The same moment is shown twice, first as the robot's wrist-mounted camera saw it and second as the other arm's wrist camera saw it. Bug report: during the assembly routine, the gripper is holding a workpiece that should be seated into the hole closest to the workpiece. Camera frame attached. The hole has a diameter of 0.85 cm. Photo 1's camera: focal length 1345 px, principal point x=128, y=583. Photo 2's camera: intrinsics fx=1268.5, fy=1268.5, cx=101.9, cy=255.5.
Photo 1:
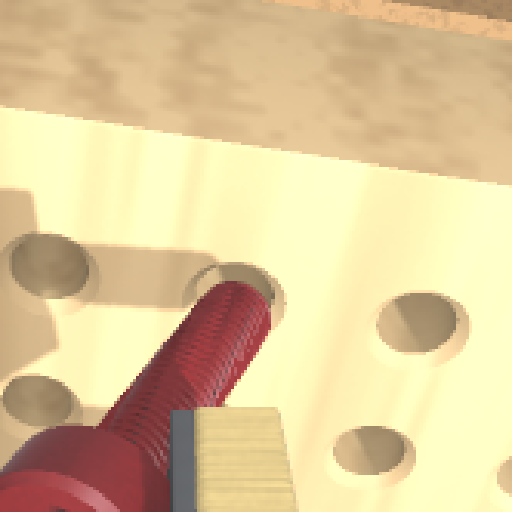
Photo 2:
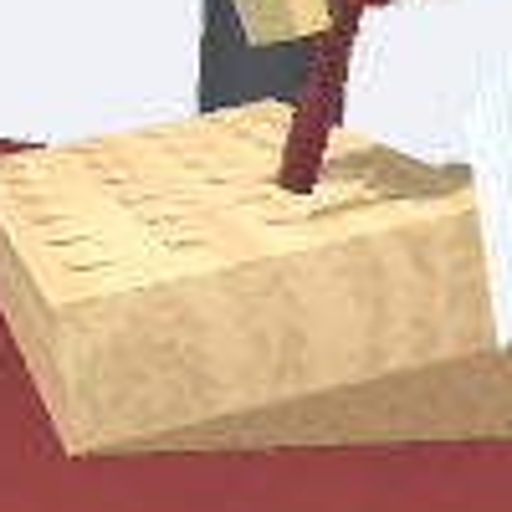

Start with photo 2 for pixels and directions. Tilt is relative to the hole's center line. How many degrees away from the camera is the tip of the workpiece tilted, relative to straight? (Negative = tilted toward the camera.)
5°
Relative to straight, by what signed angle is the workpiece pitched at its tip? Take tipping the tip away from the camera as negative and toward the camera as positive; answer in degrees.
-5°
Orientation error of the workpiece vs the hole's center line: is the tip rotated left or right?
Left
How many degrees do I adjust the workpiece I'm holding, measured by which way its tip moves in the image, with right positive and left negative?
21°
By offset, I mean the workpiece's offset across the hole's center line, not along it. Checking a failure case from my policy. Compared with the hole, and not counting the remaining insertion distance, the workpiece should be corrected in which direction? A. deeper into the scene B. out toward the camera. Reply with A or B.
A
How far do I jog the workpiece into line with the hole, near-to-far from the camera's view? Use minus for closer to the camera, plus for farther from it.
+3.9 mm
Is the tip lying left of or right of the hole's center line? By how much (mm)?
Right, 1.5 mm
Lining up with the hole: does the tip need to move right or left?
Left
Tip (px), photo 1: x=236, y=315
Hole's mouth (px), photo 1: x=233, y=303
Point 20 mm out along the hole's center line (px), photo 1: x=225, y=437
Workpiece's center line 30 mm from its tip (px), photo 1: x=126, y=463
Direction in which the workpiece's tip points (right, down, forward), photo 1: [0.37, -0.57, 0.74]
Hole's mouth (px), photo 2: x=289, y=216
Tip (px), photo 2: x=294, y=187
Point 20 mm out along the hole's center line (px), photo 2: x=276, y=116
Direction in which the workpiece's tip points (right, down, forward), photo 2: [-0.19, 0.90, 0.40]
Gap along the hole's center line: 6.8 mm
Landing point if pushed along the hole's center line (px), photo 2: x=298, y=221
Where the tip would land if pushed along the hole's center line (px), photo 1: x=238, y=272
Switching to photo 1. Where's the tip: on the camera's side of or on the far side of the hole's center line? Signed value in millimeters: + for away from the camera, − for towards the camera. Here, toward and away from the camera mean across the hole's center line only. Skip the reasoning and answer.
-4.2
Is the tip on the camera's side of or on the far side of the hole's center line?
Camera's side
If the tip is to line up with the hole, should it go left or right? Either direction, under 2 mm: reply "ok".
ok
